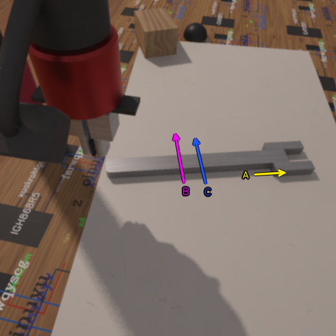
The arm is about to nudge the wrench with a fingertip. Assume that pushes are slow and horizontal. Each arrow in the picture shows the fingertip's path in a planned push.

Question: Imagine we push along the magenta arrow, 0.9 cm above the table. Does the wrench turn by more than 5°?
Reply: Yes
